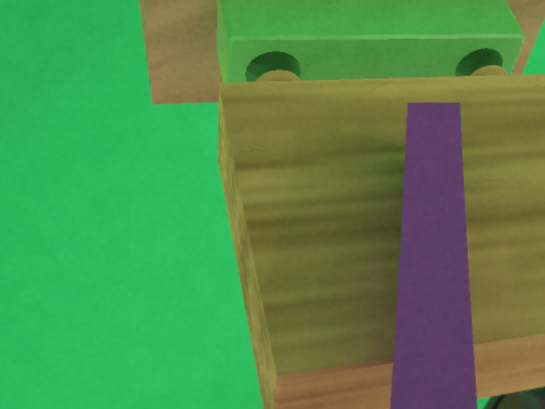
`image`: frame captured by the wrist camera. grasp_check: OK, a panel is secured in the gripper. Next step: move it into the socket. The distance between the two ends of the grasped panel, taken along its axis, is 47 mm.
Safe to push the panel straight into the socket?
Yes. It's lined up and straight, so slide it straight in.
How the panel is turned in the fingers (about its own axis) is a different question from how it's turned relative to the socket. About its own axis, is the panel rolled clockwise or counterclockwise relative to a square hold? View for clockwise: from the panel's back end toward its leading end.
clockwise
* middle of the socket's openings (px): (381, 70)
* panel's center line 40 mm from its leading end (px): (473, 319)
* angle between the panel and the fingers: 17°
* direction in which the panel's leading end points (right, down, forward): [-0.29, -0.79, 0.54]
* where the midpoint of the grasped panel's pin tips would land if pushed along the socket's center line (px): (380, 69)
